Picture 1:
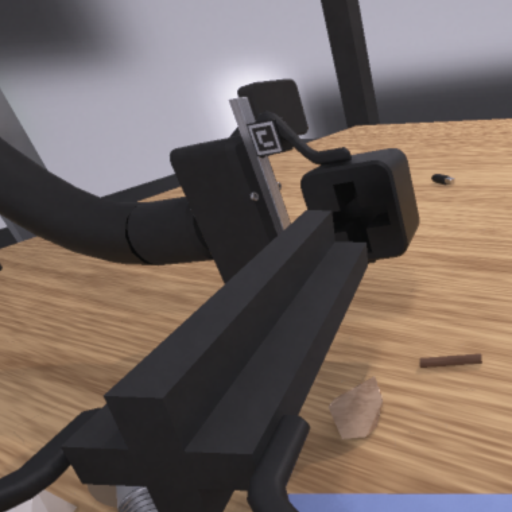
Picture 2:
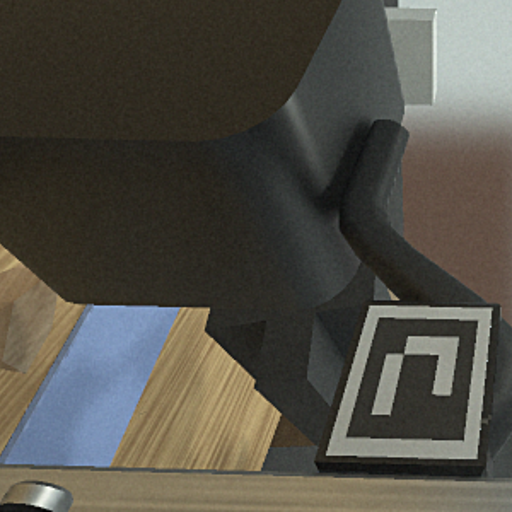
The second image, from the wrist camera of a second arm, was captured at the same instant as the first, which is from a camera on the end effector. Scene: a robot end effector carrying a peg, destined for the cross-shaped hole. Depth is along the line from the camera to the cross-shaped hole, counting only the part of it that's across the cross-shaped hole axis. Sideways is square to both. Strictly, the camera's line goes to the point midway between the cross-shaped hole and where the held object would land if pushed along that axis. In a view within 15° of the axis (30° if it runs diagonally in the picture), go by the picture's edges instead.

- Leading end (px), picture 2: (294, 292)
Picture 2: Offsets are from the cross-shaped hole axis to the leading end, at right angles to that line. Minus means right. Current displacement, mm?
2.2 mm
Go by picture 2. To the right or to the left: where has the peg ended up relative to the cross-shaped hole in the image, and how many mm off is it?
To the left, 2.2 mm
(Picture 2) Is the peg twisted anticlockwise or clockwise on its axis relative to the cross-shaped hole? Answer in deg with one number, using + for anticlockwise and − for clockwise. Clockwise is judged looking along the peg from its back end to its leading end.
-11
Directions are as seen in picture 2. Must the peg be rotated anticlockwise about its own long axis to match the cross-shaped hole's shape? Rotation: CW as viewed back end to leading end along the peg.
Yes
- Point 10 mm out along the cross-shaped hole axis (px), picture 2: (263, 211)
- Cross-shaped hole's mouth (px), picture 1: (353, 219)
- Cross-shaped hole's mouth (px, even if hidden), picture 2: (248, 183)
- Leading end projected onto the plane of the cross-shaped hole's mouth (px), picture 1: (352, 223)
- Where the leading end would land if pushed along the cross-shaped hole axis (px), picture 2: (235, 188)
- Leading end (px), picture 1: (324, 253)
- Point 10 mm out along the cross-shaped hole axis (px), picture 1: (347, 225)
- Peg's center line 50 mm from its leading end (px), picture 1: (284, 306)
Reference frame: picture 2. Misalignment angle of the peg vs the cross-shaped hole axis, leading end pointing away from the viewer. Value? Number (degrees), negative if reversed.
-4
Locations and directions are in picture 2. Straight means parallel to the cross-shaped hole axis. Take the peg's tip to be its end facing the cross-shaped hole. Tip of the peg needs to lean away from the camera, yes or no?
Yes
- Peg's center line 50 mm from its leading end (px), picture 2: (336, 357)
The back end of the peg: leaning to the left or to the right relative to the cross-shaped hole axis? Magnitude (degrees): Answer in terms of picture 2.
Right, 1 degree
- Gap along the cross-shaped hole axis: 4.46 cm
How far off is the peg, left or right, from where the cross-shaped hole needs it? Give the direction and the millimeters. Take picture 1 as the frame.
0.7 mm left
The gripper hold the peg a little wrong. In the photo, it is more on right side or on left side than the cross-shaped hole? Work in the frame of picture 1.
Left side
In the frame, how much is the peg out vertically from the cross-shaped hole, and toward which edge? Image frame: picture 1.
2.2 mm, toward the bottom edge
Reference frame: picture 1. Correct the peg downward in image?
No
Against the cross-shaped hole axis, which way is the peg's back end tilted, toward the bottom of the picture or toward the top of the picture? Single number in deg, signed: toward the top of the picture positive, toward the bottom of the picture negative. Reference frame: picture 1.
-1
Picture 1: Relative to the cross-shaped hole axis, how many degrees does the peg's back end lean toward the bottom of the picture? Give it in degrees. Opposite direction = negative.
1
